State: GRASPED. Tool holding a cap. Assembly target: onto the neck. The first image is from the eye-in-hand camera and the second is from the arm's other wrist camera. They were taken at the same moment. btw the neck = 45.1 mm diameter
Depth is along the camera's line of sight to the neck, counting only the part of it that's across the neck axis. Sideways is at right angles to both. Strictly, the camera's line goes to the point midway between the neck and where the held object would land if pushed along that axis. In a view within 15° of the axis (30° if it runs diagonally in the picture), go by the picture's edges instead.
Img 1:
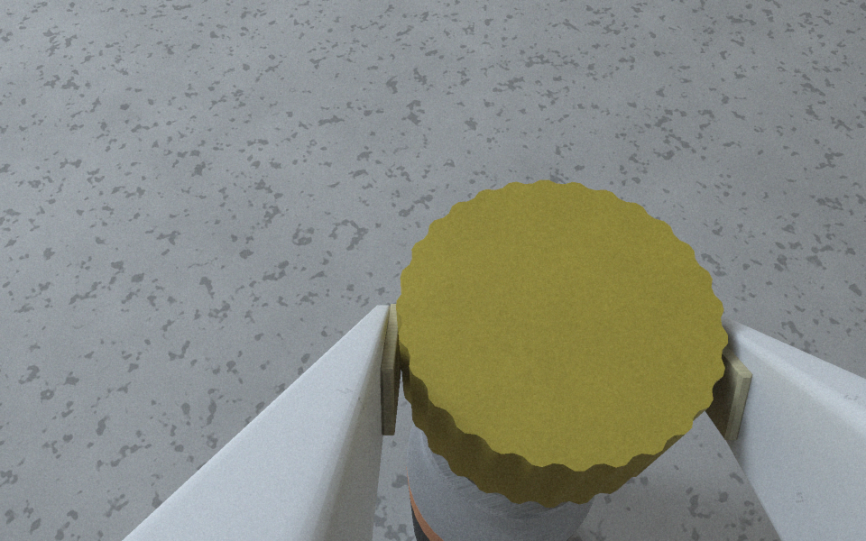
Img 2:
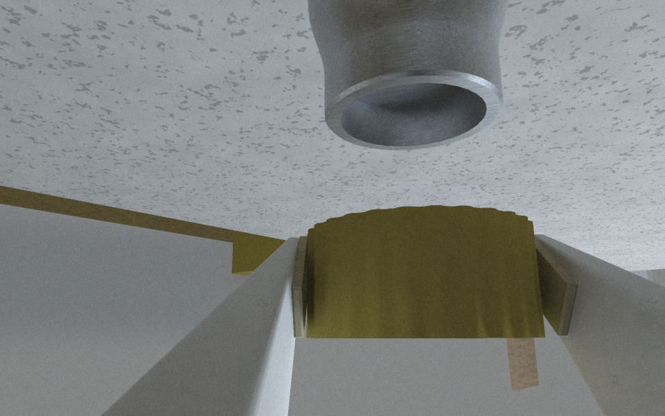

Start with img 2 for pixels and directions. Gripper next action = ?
It's lined up and straight, so slide it straight on.
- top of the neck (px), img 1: [515, 418]
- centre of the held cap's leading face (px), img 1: [536, 366]
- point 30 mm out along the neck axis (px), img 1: [534, 367]
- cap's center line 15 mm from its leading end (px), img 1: [549, 331]
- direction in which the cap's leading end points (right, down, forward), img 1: [0.00, 0.52, 0.85]
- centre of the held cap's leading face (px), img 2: [415, 233]
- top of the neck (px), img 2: [411, 119]
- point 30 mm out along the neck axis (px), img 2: [417, 233]
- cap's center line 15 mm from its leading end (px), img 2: [418, 295]
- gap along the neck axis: 30 mm
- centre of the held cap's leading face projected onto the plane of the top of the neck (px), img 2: [409, 119]
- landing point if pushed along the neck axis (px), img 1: [517, 417]
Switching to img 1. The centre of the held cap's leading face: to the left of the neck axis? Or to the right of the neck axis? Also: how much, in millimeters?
0 mm
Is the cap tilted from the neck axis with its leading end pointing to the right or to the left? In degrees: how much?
0°
